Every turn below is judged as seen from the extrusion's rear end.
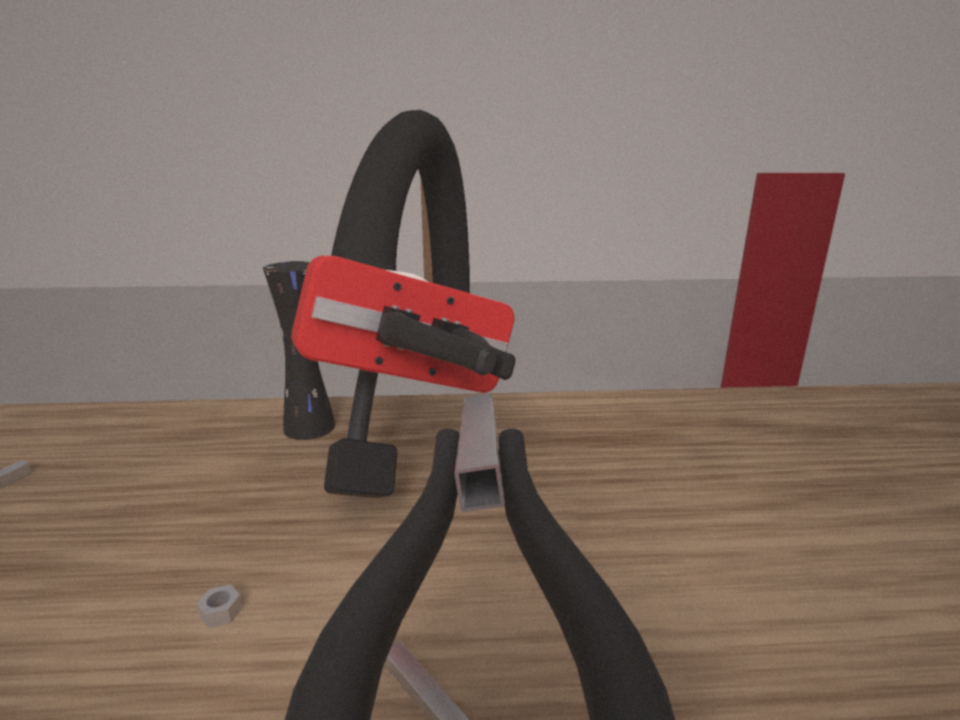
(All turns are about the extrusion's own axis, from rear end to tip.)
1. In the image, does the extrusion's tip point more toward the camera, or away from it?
away

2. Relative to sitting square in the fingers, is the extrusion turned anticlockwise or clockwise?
anticlockwise
